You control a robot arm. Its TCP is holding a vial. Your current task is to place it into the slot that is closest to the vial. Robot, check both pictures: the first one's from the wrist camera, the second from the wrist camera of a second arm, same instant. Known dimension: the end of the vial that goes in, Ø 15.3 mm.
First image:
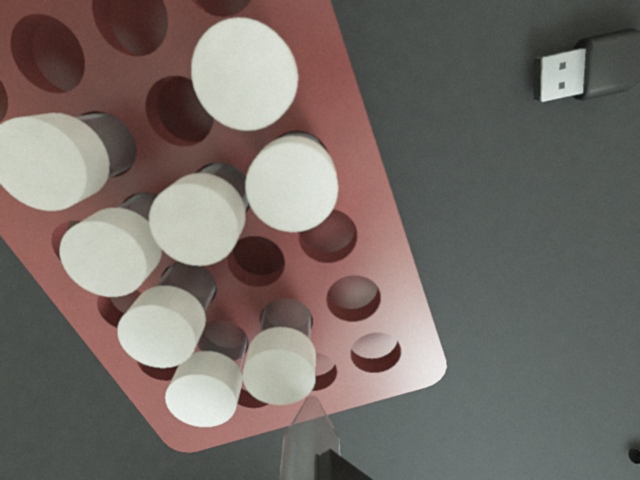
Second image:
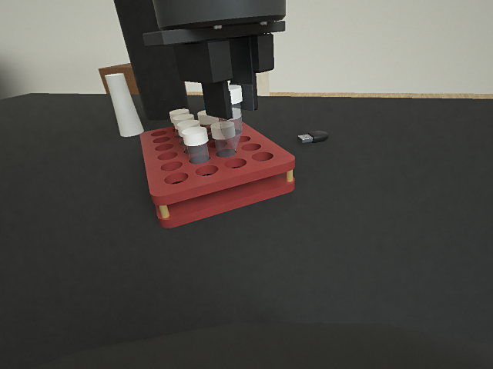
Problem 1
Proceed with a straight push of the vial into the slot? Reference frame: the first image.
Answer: Yes. It's lined up and straight, so push it straight in.
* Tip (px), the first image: (312, 400)
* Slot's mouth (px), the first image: (312, 372)
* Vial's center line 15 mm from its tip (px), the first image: (311, 445)
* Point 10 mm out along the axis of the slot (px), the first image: (312, 396)
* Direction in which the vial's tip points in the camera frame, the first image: [0.00, -0.39, 0.92]
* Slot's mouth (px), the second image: (235, 163)
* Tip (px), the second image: (233, 148)
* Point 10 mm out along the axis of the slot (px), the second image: (234, 150)
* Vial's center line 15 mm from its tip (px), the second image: (231, 128)
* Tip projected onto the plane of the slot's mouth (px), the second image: (235, 163)
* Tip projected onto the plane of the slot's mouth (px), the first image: (312, 371)
